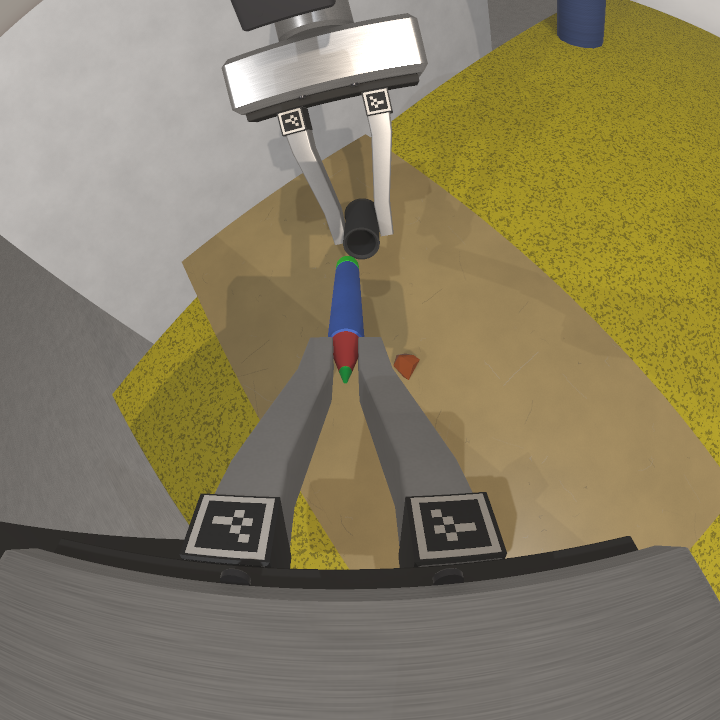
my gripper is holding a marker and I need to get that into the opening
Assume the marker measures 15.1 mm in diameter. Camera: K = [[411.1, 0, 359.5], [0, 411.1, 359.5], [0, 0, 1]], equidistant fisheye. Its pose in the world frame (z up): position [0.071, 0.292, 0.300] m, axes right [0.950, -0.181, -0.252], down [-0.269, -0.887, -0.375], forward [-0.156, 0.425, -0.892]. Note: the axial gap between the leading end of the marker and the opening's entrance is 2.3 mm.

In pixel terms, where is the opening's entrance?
(361, 243)
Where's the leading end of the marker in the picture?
(347, 266)
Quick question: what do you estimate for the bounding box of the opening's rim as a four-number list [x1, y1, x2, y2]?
[346, 231, 375, 256]
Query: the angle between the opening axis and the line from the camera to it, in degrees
28.6
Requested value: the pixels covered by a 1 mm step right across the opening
1.5
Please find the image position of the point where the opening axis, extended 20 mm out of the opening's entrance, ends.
(360, 259)
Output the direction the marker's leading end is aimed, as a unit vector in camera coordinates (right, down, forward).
[-0.02, -0.47, 0.88]
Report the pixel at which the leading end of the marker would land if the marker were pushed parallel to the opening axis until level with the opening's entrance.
(347, 264)
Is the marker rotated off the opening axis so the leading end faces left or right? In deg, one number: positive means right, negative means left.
-1.4
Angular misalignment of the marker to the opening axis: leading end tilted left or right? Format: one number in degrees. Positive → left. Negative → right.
+1.4
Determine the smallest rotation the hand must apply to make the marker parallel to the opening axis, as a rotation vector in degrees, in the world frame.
[15, -4, -6]
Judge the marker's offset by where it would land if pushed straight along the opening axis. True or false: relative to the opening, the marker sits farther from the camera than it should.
True
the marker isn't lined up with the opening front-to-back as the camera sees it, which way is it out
back, away from the camera
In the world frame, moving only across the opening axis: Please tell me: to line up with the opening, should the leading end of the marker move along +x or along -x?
+x
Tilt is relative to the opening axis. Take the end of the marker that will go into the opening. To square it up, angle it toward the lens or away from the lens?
Toward the lens
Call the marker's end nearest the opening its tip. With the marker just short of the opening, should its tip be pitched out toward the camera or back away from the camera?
Out toward the camera
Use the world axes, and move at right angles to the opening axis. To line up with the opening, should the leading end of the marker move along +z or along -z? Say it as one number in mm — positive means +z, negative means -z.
+12.1
